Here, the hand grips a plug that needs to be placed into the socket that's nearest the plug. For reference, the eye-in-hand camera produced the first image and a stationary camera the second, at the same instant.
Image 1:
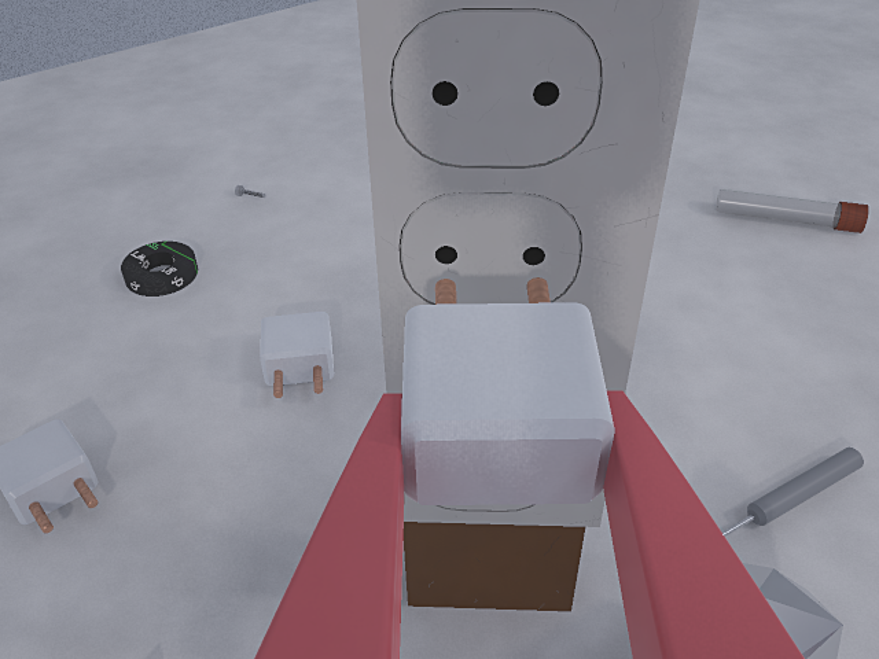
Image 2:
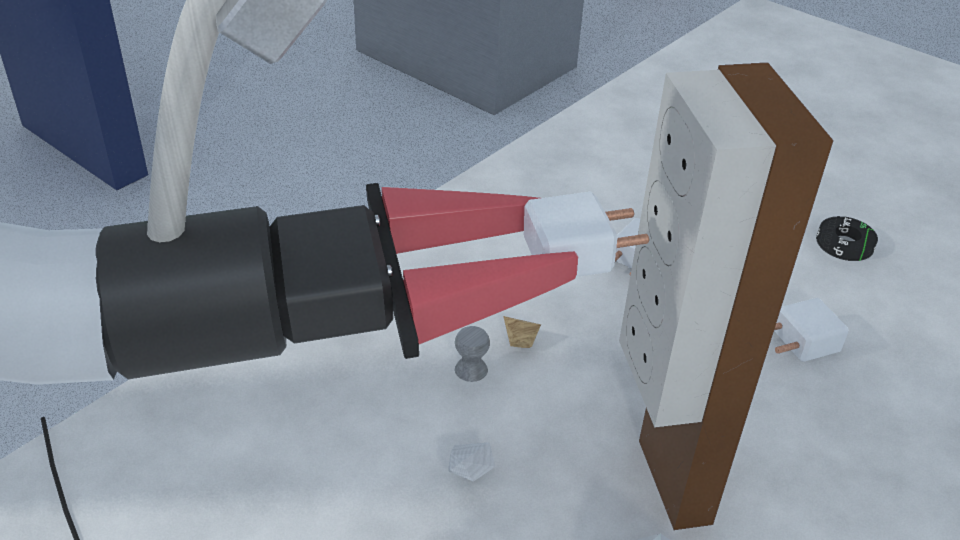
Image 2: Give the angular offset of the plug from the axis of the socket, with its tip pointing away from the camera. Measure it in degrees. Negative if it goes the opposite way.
0.6
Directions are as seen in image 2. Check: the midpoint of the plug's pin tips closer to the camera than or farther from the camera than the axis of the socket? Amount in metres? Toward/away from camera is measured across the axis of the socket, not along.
0.000 m
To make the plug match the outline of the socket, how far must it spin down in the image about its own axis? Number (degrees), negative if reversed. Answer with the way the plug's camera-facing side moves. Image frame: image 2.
0.0
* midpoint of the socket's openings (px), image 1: (489, 255)
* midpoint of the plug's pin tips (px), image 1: (491, 284)
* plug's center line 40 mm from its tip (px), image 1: (503, 432)
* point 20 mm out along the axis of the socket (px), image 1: (490, 313)
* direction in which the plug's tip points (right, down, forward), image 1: [0.00, -0.68, 0.73]
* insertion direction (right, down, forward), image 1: [0.05, -0.65, 0.76]
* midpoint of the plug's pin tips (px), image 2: (640, 225)
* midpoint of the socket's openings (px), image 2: (662, 223)
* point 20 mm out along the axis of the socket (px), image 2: (618, 226)
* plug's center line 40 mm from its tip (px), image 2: (552, 238)
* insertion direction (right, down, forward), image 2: [0.98, -0.09, 0.16]
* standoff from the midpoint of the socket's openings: 0.010 m
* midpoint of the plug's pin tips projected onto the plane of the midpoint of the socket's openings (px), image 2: (662, 223)
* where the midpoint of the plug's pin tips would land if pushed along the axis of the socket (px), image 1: (490, 256)
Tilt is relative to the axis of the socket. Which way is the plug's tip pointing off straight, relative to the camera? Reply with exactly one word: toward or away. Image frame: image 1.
toward
